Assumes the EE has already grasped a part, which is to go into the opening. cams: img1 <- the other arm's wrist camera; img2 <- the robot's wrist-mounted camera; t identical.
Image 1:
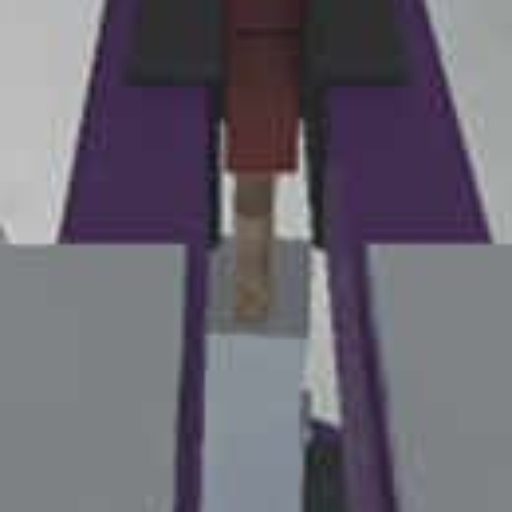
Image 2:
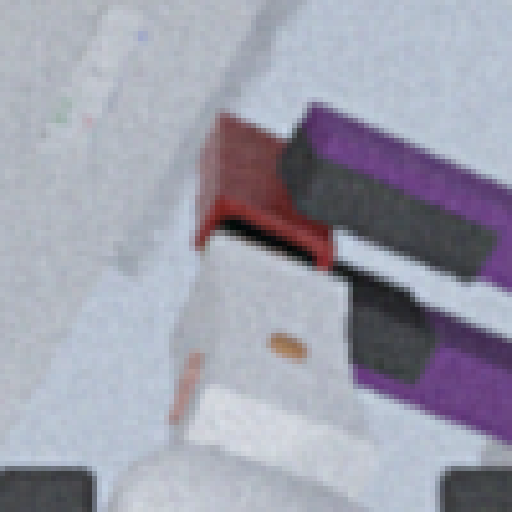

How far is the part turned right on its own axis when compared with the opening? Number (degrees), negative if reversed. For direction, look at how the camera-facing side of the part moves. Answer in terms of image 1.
-4
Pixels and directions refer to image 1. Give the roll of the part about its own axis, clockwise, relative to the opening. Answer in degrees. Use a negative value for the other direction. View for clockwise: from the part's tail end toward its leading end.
-4
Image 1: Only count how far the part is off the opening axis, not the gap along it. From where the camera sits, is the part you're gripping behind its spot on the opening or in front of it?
Behind
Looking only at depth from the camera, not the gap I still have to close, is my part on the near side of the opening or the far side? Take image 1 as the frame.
It's on the far side.
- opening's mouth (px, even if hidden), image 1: (260, 123)
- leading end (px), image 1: (255, 177)
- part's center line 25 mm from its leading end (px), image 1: (253, 313)
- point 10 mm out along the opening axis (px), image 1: (259, 185)
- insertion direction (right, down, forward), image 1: [0.00, -0.82, -0.57]
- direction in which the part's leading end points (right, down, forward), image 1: [0.00, -0.82, -0.57]
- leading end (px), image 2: (255, 265)
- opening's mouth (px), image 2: (265, 248)
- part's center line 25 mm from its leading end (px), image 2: (258, 334)
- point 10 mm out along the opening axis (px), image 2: (266, 273)
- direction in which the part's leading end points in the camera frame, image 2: [0.01, -0.42, 0.91]
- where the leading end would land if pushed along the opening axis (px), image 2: (254, 240)
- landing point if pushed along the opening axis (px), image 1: (255, 113)
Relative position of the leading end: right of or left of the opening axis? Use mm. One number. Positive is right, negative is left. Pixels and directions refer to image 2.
-1.4
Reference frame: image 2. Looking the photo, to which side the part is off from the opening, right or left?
Left
